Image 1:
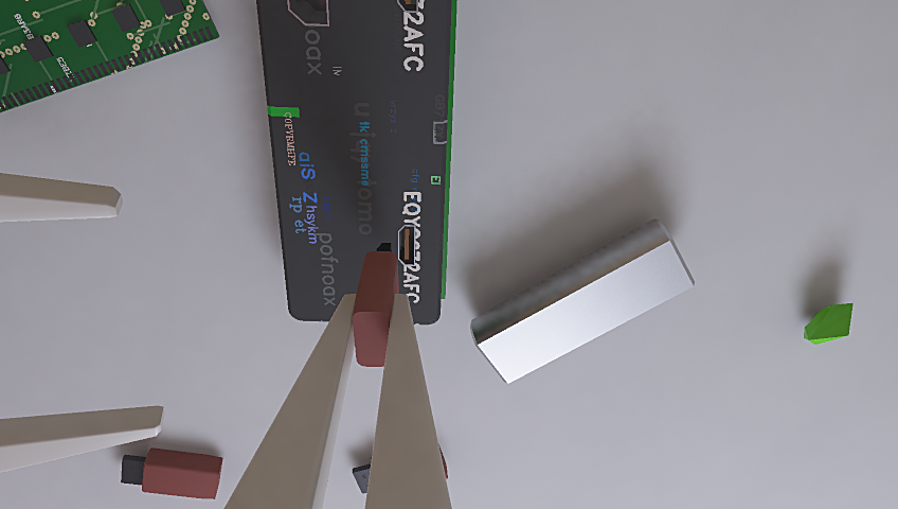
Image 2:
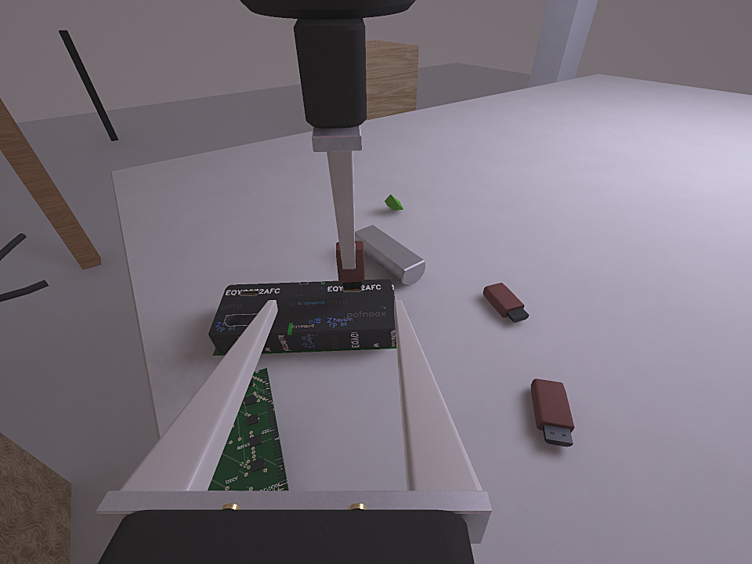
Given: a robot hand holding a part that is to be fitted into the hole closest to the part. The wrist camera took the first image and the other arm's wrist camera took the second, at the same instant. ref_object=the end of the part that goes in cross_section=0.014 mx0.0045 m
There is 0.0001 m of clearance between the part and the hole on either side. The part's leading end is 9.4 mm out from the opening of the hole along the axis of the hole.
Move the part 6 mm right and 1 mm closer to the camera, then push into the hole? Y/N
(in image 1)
No. Roll the part 2° clockwise, as seen from its tail end. Then make that move, and slide it straight in.
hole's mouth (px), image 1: (406, 245)
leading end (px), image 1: (385, 261)
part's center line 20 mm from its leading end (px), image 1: (378, 299)
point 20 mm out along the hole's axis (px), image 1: (402, 279)
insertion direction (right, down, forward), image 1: [0.00, -0.51, 0.86]
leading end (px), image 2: (352, 286)
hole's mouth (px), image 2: (352, 289)
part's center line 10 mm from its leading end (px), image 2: (351, 276)
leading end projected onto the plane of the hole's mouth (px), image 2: (353, 295)
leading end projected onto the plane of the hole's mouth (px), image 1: (387, 246)
